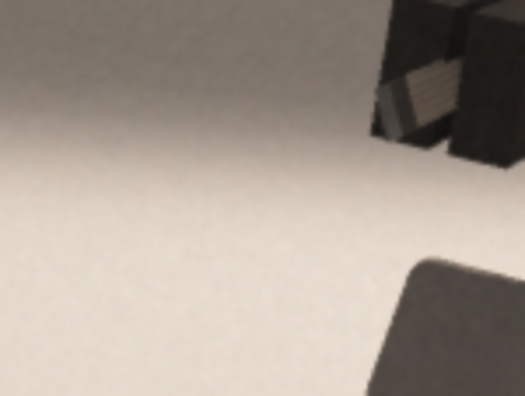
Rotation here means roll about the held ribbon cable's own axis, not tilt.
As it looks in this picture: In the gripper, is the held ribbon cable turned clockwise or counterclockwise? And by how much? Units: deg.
counterclockwise, 25 degrees
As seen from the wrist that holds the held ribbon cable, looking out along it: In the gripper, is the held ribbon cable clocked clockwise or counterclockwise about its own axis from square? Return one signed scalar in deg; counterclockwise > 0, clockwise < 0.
-25
